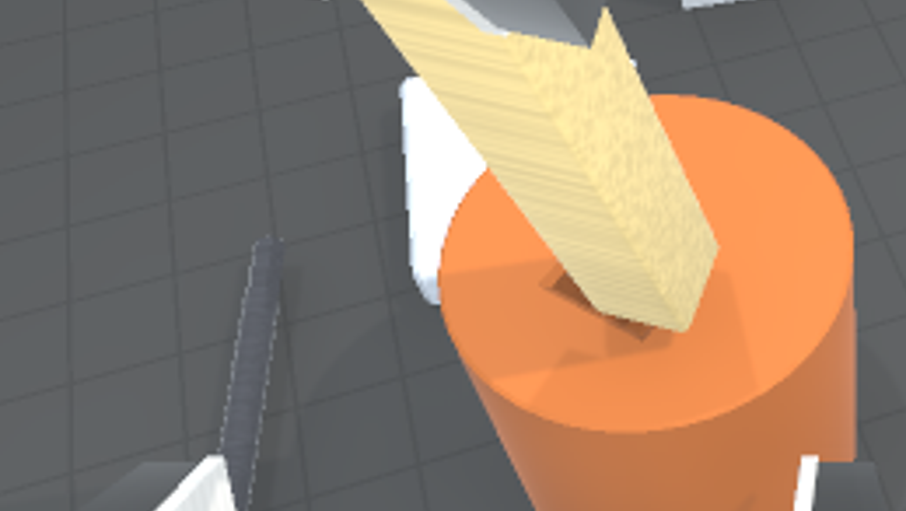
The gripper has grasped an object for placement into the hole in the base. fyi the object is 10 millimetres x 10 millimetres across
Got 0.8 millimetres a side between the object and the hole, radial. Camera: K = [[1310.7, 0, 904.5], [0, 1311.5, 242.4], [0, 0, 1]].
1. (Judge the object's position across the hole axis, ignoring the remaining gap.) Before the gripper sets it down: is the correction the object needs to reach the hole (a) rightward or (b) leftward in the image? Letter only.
b
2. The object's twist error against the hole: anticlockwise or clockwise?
The twist error is anticlockwise.
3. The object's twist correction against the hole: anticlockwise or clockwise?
The twist correction is clockwise.
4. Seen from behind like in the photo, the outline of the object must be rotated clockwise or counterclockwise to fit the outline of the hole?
clockwise
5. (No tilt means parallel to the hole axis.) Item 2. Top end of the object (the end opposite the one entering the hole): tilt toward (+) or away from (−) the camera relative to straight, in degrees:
9°
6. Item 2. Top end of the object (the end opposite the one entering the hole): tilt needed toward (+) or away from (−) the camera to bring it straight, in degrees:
-9°
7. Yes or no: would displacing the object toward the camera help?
No
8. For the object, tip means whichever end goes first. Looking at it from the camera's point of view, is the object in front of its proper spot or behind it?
front
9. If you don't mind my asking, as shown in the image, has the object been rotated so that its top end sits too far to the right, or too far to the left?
Its top end sits 8° too far to the left.
